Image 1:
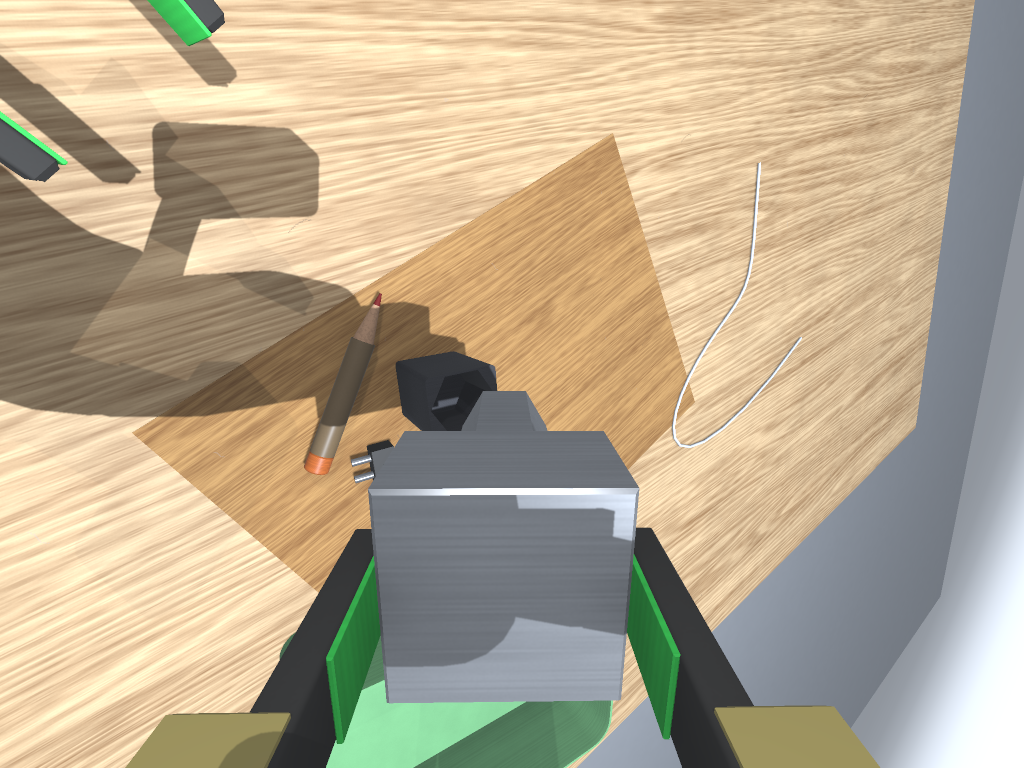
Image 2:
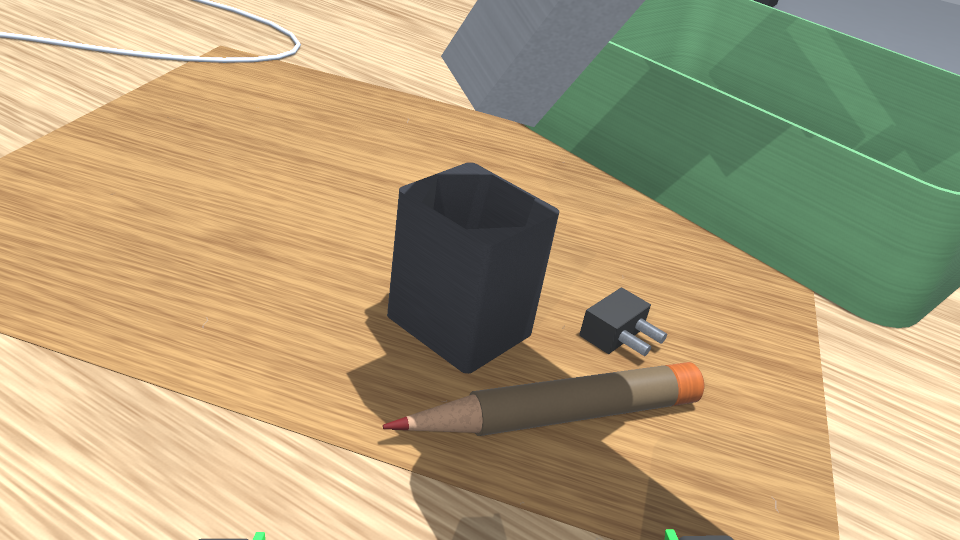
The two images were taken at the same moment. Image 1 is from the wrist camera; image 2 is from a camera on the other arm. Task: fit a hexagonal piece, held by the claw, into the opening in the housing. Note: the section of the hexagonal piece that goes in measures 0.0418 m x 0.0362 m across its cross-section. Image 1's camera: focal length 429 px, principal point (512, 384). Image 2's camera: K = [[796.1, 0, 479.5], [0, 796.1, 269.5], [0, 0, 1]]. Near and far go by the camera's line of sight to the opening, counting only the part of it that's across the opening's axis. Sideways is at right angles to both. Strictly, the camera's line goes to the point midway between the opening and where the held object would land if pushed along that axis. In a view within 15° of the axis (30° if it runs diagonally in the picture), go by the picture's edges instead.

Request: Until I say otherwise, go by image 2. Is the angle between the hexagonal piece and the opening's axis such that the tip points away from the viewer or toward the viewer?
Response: away
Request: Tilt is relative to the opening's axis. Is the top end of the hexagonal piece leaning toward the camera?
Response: Yes
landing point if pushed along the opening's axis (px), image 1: (464, 402)
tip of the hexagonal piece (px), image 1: (504, 425)
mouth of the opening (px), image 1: (464, 403)
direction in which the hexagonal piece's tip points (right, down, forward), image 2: [-0.47, 0.46, 0.76]
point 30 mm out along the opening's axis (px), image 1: (488, 416)
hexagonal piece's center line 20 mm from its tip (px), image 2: (532, 31)
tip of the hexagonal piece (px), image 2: (499, 74)
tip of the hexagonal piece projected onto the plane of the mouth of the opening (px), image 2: (479, 200)
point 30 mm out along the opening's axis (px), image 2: (492, 121)
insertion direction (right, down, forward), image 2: [-0.14, 0.82, 0.56]
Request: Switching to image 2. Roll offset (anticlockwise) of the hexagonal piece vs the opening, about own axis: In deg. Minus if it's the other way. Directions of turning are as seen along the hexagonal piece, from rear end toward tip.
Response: -5
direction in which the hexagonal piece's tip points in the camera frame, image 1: [-0.02, -0.25, 0.97]
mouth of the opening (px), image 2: (479, 200)
